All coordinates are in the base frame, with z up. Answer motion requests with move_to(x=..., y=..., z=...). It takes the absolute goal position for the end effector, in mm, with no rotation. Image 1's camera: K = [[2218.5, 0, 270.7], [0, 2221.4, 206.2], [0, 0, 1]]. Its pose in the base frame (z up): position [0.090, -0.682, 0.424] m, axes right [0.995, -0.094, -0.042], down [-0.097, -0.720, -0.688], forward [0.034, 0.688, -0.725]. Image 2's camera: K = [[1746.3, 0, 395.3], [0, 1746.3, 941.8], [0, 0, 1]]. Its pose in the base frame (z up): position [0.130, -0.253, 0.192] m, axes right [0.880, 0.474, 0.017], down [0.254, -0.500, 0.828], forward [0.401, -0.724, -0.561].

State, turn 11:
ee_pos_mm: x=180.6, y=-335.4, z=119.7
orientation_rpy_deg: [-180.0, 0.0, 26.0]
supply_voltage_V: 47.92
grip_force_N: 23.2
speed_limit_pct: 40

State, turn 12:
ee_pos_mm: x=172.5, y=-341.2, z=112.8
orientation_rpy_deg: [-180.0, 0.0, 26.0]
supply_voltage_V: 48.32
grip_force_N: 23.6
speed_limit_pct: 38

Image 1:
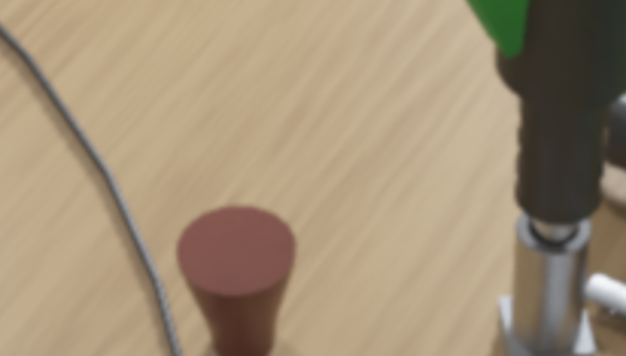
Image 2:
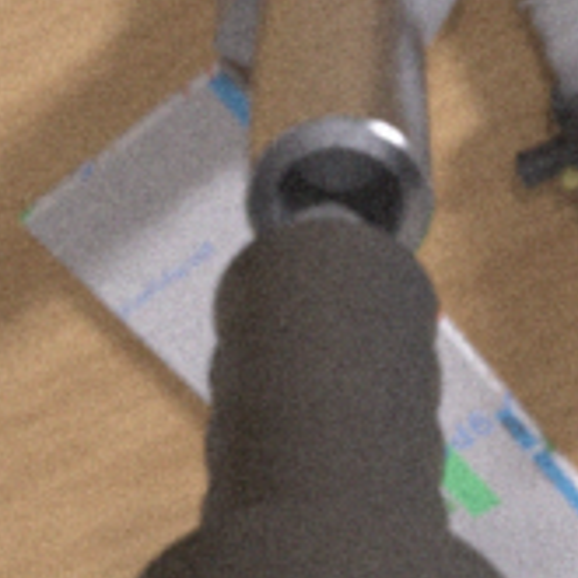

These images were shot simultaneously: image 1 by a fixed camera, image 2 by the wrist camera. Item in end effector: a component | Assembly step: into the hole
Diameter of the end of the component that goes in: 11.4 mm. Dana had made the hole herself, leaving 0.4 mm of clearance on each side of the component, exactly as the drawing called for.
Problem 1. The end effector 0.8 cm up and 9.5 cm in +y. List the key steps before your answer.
Now at x=172.5, y=-341.2, z=112.8
Move by x=0.0, y=95.0, z=8.0
x: 172.5 + 0.0 = 172.5
y: -341.2 + 95.0 = -246.2
z: 112.8 + 8.0 = 120.8
Final answer: move_to(x=172.5, y=-246.2, z=120.8)
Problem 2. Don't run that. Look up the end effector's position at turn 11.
x=180.6, y=-335.4, z=119.7
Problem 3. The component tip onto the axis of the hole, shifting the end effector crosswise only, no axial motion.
move_to(x=172.6, y=-338.9, z=112.8)
